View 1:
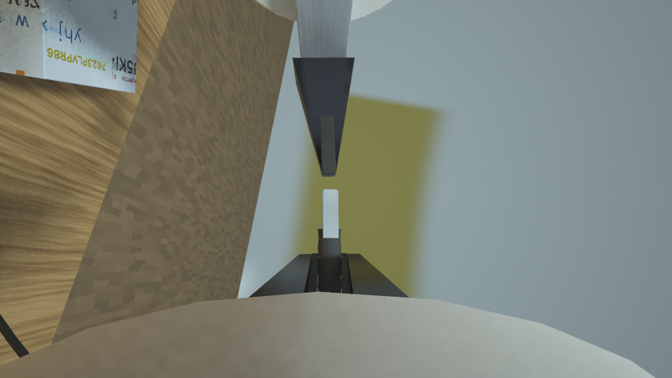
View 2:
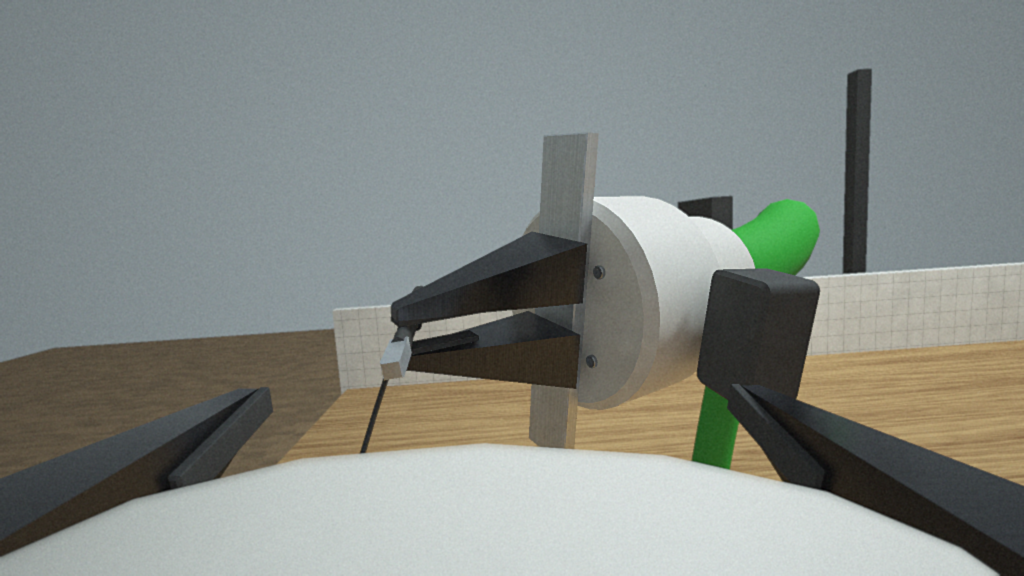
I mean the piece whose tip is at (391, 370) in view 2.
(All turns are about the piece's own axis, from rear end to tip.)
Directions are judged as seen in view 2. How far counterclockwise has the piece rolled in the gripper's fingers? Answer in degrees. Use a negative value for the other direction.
10
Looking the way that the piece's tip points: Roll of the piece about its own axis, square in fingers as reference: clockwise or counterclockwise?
clockwise
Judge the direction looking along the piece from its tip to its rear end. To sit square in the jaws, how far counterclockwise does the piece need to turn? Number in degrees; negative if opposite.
-10
